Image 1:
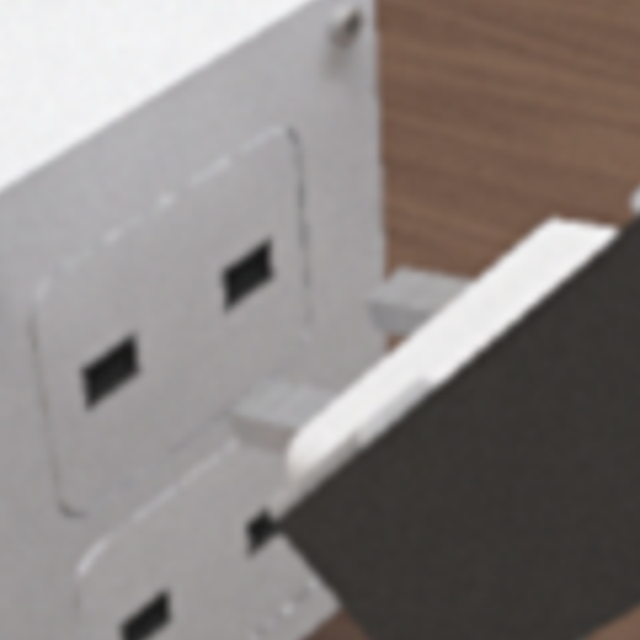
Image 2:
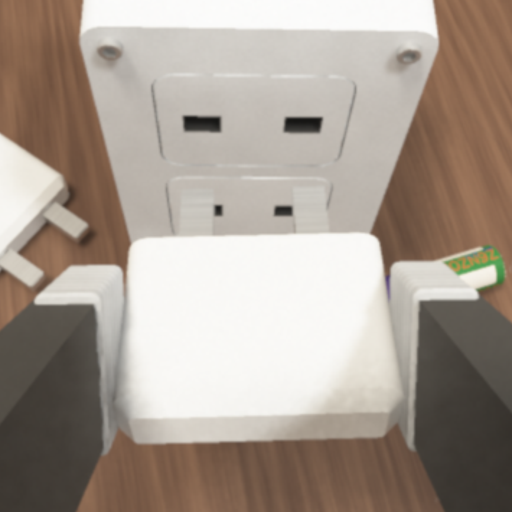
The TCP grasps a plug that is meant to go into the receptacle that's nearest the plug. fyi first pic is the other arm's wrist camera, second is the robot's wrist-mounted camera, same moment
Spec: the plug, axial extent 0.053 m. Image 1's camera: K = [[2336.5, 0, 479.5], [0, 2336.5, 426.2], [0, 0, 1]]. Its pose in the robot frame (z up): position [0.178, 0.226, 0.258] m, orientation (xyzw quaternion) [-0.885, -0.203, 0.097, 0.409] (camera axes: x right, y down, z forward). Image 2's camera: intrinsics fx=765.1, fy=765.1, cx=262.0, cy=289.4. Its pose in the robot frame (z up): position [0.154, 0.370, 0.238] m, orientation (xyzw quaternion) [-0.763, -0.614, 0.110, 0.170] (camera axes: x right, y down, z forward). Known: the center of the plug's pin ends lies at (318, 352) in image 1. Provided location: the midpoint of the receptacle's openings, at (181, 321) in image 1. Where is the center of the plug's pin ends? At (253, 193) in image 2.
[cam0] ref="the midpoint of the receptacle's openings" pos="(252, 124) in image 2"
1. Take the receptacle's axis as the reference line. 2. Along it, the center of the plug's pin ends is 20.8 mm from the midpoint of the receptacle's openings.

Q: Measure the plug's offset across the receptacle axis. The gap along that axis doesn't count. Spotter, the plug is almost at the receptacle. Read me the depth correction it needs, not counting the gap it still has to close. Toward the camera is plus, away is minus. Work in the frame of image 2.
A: -6.0 mm
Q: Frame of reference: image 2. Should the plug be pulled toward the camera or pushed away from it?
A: pushed
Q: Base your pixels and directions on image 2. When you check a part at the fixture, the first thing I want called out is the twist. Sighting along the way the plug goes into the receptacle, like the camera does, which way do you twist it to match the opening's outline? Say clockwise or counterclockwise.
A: clockwise
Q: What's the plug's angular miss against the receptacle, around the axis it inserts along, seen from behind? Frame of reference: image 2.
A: 2.3 degrees counterclockwise
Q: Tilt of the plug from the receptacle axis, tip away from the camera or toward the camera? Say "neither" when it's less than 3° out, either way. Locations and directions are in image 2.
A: away
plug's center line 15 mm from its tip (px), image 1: (424, 375)
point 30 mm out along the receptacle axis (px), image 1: (389, 428)
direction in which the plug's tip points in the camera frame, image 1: [-0.76, -0.18, 0.63]
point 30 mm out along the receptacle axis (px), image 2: (254, 247)
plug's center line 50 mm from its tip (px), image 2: (259, 412)
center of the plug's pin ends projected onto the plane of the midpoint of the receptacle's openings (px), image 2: (251, 107)
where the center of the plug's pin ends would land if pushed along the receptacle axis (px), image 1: (174, 280)
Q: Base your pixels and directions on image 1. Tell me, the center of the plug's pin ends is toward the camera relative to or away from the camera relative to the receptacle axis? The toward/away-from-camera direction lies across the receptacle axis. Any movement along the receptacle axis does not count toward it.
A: toward
